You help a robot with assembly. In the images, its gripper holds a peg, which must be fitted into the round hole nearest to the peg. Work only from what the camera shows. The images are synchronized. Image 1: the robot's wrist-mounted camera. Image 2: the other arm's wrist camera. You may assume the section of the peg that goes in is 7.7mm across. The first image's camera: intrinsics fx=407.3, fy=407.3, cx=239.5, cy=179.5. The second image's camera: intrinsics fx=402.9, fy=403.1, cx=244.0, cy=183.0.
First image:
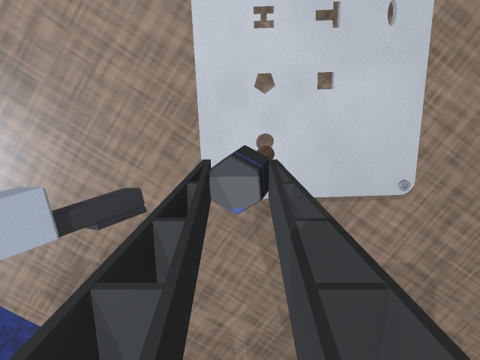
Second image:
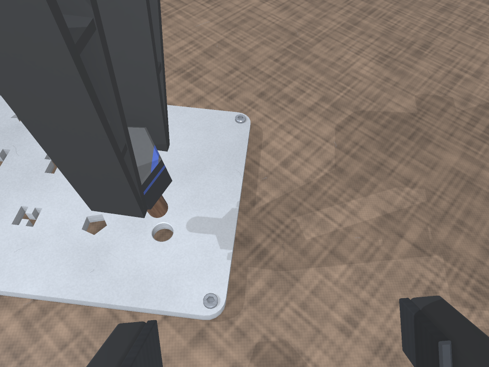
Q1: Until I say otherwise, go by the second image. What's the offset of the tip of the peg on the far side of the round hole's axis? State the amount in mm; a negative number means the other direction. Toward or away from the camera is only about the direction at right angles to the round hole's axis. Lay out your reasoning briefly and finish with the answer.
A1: The second image: tip at (157,208), round hole at (162,231)
The first image: tip at (266,153), round hole at (265,142)
Let g be the gap along the axis, d the offset away from the second image's camera, and s the offset to the right in the second image
s ≈ 0.3 mm
In the second image it looks 9.1 mm out along the axis: 0.52 g + 0.85 d = 9.1
In the first image it looks -1.0 mm across the axis (right is positive): 0.98 d + 0.18 s = -1.0
Solving: g = 19.3 mm, d = -1.1 mm
So: -1.1

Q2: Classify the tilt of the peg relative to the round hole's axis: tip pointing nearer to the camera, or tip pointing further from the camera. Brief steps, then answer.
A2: Tip at (157,208)
20 mm back along its center line: (145,190)
If it were straight, that would be at (150,175)
The difference has a component of 12.4 px nearer to the camera
At about 2.34 px/mm, that's 12.4 / 2.34 = 5.3 mm
Its tail end leans asin(5.3 / 20) = 15° that way, so its tip points further from the camera
So: further

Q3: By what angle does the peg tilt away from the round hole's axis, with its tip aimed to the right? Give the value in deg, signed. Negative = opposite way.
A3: 8

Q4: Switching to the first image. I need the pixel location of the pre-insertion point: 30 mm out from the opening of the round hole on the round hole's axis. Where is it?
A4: (269,158)

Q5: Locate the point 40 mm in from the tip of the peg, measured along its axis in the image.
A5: (240,179)

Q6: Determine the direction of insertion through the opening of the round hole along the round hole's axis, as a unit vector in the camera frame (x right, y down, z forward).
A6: [0.00, -0.31, 0.95]

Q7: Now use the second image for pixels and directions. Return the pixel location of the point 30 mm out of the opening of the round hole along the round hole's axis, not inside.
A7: (152,189)

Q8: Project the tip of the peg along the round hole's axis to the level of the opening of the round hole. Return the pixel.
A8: (163,233)

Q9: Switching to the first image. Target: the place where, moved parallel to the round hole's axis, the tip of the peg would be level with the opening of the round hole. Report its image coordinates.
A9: (263,144)

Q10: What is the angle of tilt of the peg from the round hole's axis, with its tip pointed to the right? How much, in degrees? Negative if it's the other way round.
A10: 17
